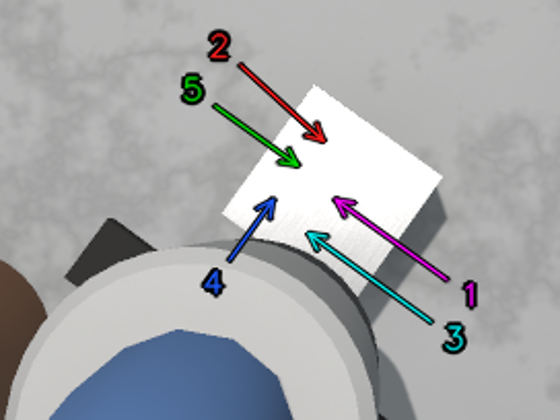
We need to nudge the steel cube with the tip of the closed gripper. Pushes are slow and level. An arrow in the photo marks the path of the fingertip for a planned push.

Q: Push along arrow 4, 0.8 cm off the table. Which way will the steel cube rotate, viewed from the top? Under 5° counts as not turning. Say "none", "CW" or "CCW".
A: CW
